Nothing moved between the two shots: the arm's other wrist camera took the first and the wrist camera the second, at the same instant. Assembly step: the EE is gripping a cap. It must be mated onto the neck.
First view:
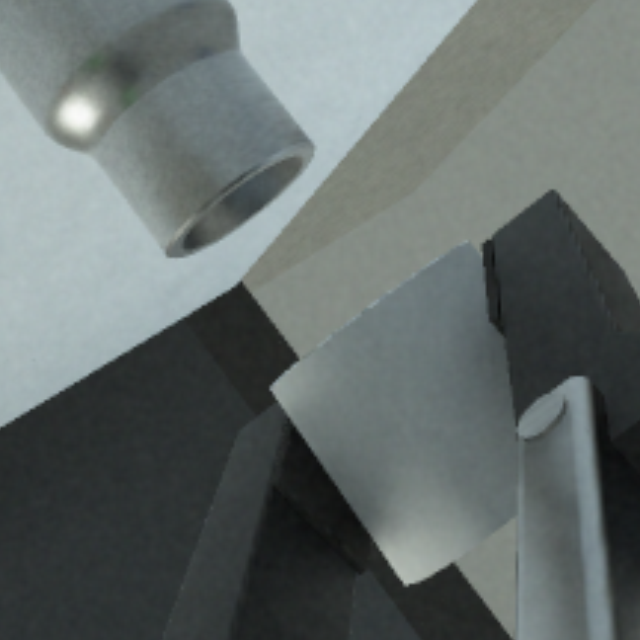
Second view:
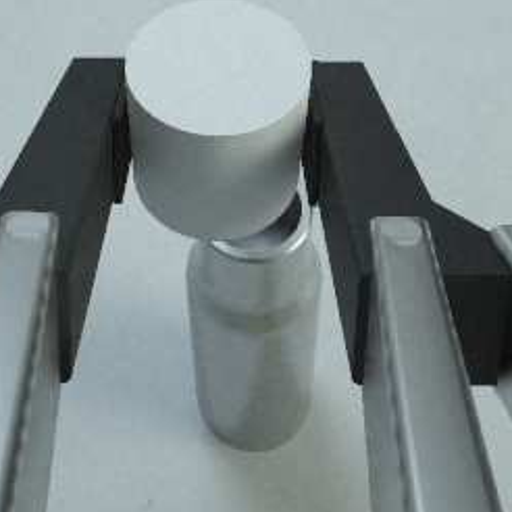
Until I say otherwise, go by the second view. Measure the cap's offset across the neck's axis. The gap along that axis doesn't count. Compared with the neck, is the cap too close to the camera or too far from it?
Too close
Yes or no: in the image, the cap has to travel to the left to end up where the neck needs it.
No
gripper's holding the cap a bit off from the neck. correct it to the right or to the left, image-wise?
to the right
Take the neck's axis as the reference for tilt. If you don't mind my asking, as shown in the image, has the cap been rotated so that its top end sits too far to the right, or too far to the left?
Its top end sits 2° too far to the right.
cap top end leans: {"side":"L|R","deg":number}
{"side":"R","deg":2}
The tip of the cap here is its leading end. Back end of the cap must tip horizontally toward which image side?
Left
